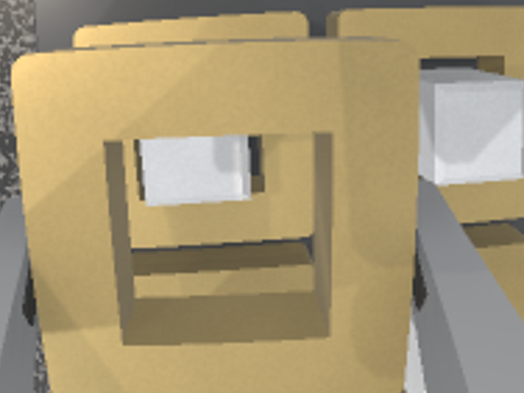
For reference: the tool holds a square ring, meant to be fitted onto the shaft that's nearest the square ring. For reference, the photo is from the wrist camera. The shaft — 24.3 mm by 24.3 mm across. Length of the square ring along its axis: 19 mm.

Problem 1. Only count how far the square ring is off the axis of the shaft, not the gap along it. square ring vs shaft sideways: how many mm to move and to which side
6 mm, left
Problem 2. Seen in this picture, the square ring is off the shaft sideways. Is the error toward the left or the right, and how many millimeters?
Toward the right, 6 mm
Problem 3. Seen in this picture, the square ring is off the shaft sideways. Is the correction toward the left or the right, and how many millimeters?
Toward the left, 6 mm
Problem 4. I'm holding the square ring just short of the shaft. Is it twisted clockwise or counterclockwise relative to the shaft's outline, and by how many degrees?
Clockwise, 2 degrees.
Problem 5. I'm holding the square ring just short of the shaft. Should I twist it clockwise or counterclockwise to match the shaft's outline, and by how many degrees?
Counterclockwise, 2 degrees.
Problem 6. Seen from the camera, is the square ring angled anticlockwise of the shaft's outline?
No
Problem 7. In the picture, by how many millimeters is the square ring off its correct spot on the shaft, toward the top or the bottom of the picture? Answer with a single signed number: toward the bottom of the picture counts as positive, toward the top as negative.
+4 mm
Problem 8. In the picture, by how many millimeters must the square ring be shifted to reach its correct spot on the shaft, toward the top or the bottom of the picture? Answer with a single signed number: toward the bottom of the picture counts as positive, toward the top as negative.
-4 mm
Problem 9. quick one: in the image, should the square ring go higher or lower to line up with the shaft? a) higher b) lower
a
